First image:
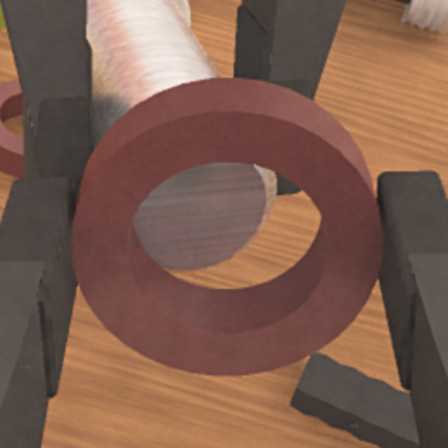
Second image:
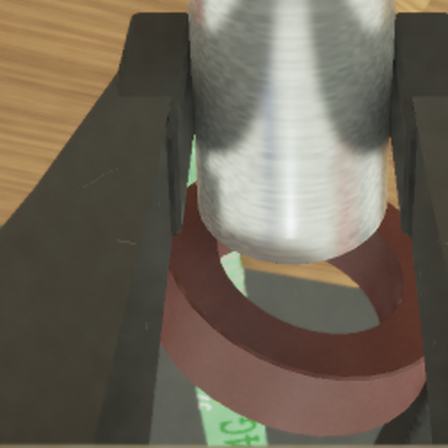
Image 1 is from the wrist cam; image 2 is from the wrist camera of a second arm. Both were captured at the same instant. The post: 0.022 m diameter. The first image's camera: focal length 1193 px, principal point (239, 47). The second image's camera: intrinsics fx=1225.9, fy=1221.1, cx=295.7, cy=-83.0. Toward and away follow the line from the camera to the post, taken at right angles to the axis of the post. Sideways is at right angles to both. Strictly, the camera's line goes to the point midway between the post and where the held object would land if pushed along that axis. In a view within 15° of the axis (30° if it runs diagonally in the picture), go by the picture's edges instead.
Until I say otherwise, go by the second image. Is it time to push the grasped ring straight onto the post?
Not yet. Swing the grasped ring's tail end 16° right and 2° farther from the camera, pivoting on its leading end. Move the grasped ring 2 mm left and 3 mm farther from the camera. Then push it straight on.
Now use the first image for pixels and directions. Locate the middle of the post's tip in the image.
(196, 210)
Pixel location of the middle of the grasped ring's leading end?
(226, 209)
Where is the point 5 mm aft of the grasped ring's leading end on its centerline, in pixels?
(227, 232)
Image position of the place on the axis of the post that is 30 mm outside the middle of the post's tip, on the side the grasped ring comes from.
(272, 371)
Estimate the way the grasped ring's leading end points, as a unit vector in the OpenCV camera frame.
[-0.02, -0.40, 0.92]
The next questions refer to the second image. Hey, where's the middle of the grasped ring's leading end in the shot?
(311, 258)
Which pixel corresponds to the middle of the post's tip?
(292, 209)
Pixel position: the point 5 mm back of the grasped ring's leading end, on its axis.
(299, 290)
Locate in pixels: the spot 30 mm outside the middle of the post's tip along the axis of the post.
(292, 388)
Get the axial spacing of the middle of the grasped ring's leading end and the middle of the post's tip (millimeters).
5
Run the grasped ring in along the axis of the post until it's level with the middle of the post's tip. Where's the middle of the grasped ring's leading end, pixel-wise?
(311, 227)
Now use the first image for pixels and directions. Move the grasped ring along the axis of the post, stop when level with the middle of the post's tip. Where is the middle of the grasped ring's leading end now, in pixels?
(215, 187)
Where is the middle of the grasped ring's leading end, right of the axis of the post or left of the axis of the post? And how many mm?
3 mm right
